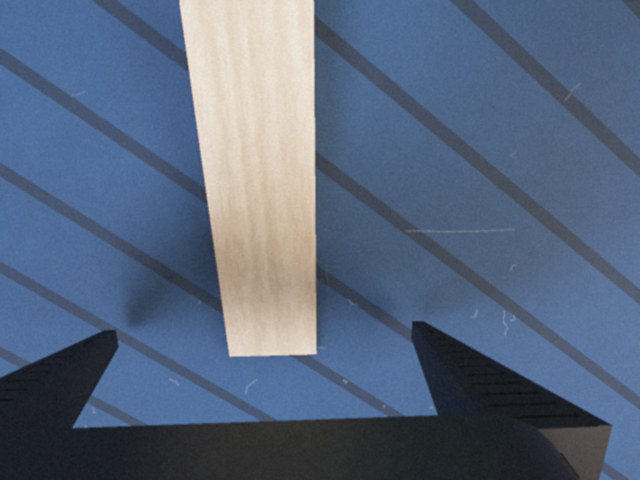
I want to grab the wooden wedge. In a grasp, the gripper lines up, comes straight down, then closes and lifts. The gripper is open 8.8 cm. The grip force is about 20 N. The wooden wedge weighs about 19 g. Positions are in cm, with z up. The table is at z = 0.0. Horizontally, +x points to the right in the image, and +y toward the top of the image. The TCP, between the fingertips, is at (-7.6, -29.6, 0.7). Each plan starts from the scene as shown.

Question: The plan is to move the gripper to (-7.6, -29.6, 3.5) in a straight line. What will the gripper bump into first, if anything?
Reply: Nothing

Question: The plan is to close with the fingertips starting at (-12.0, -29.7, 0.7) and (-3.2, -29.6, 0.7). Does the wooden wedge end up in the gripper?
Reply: No

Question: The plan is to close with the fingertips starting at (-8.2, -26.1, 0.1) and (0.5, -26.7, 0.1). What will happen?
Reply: A finger hits the wooden wedge on the way in.

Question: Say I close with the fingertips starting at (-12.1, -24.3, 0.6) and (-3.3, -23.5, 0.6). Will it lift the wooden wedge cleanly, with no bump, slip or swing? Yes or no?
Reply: Yes

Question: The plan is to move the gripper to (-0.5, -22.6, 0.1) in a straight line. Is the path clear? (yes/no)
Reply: no

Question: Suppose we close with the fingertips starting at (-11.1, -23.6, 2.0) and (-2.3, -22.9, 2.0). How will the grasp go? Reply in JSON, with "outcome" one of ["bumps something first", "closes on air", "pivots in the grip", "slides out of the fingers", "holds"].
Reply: {"outcome": "closes on air"}

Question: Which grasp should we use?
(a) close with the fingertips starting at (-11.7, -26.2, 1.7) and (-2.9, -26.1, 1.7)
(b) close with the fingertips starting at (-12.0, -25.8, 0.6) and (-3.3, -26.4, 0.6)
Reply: (b)

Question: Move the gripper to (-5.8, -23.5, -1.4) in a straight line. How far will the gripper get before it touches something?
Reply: About 2.4 cm

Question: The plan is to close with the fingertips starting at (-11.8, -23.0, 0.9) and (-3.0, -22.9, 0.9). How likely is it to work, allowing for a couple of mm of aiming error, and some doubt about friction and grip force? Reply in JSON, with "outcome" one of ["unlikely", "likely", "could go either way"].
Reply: {"outcome": "likely"}
